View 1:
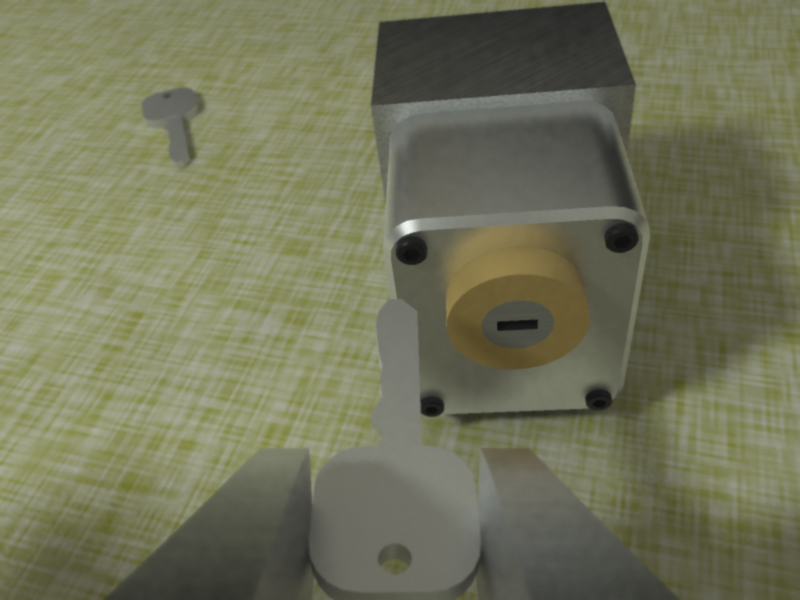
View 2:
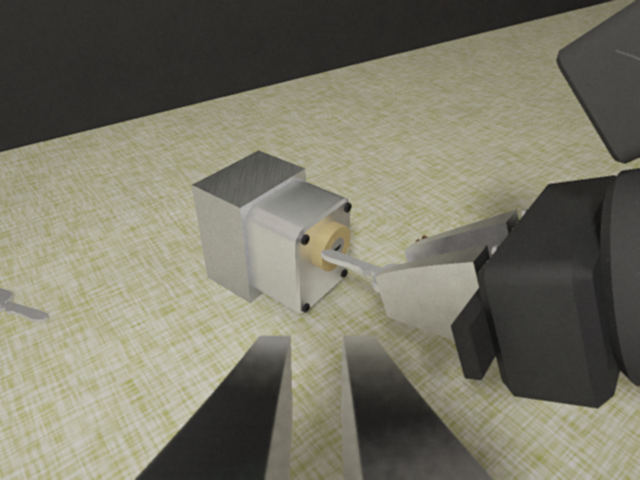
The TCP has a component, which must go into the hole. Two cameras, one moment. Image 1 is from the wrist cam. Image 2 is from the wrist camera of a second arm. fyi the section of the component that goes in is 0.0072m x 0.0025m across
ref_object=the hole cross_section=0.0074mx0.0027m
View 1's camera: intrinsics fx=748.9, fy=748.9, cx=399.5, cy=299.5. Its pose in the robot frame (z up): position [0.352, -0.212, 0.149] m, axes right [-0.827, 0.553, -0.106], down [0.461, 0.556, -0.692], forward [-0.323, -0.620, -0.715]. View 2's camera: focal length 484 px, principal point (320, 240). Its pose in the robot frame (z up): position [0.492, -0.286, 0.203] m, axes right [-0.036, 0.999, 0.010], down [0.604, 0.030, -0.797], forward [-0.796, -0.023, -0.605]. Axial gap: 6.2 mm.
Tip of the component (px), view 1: (395, 304)
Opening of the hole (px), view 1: (517, 325)
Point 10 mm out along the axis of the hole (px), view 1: (522, 367)
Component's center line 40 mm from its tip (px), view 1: (395, 513)
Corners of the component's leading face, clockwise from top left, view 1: (388, 299), (401, 299), (401, 310), (388, 310)
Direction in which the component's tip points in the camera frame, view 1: [0.00, -0.66, 0.75]
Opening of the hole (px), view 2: (336, 249)
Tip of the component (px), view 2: (322, 253)
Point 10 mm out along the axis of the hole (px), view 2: (352, 256)
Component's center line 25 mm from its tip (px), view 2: (367, 269)
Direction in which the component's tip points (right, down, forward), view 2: [-0.82, -0.29, 0.50]
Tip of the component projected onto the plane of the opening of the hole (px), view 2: (312, 248)
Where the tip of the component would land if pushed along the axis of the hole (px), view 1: (396, 278)

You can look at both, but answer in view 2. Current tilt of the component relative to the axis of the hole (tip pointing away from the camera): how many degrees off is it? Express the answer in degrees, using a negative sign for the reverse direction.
2

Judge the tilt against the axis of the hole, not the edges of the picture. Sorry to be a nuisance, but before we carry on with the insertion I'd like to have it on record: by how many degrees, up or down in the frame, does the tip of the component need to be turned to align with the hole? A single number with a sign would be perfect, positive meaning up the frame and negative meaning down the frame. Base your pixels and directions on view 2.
+5°

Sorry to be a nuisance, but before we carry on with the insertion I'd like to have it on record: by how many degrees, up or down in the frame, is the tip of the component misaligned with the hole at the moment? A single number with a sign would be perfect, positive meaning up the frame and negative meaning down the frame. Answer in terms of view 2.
-5°

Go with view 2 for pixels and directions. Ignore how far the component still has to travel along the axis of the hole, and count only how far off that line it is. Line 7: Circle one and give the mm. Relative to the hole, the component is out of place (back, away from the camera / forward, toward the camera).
Forward, toward the camera, 24 mm

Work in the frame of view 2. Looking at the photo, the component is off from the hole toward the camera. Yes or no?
Yes

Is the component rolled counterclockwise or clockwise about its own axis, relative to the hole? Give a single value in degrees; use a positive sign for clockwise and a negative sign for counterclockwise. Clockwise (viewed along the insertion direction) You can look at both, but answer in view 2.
6
